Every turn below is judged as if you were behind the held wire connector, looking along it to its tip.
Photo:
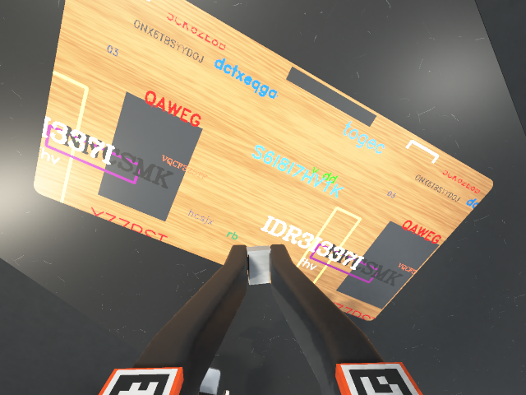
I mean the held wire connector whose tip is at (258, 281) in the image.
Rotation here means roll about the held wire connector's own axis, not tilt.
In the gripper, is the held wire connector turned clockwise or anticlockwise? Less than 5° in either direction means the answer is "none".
Anticlockwise
